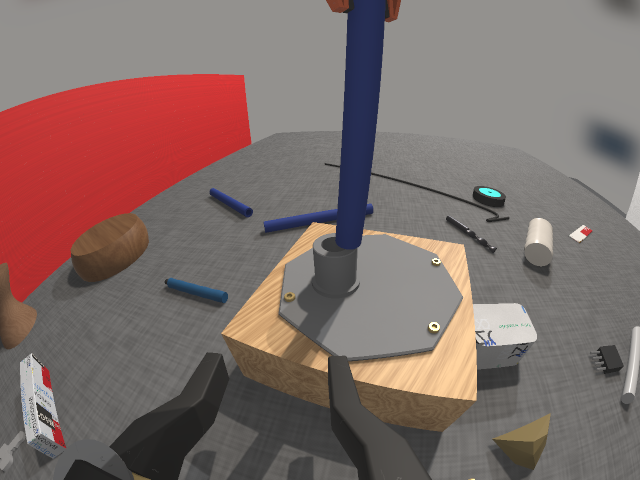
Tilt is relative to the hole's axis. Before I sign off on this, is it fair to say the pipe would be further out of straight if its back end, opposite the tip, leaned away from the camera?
No
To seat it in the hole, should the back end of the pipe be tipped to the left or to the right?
left
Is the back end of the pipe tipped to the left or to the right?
right
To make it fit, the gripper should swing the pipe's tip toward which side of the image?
Right
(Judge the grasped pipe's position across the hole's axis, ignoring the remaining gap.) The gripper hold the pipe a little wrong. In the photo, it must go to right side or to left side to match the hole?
Left side
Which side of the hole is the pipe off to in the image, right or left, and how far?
Right, 6.3 mm
